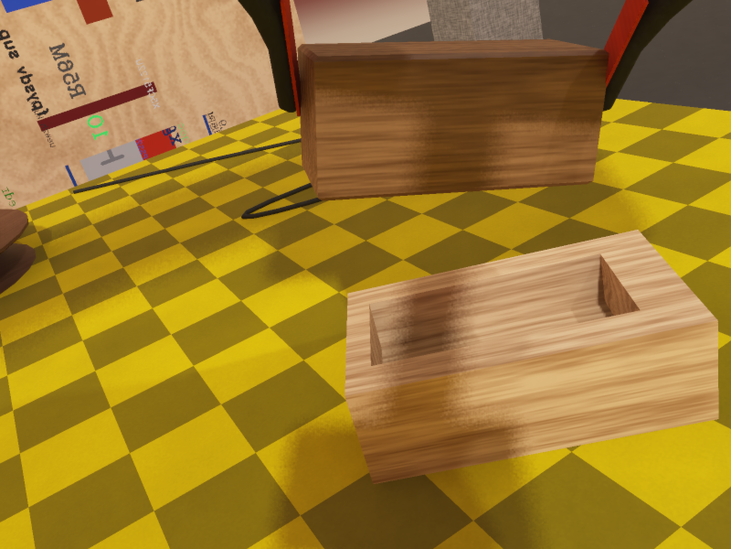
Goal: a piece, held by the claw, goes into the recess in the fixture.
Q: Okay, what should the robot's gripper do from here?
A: Swing the piece's back end 13.6° left and 4.9° closer to the camera, pivoting on its leading end. Turn it 11.9° clockwise, as seen from its back end. Move the piece 5.3 mm right. Then slide it straight in.
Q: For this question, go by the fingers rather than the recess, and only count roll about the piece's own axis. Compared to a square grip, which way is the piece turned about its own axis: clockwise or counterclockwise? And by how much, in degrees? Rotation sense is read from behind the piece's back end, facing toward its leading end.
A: 11.9° counterclockwise
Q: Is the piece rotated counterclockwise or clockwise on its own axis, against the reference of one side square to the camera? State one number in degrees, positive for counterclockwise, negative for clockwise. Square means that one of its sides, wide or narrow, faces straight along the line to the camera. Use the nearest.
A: +18.4
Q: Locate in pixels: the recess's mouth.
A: [492, 306]
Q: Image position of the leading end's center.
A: [441, 176]
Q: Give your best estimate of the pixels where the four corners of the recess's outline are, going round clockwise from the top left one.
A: [369, 303], [600, 253], [640, 310], [370, 366]
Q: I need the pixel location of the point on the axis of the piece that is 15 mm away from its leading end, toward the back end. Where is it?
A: [444, 102]
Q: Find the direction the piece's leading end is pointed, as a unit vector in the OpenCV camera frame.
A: [0.00, 0.92, 0.40]
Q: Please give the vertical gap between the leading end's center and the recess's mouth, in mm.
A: 33.6
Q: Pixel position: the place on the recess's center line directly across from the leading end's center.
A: [466, 170]
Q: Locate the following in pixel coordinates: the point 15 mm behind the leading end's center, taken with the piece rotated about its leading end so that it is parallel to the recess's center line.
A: [427, 106]
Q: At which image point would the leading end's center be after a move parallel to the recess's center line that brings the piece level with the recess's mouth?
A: [469, 312]
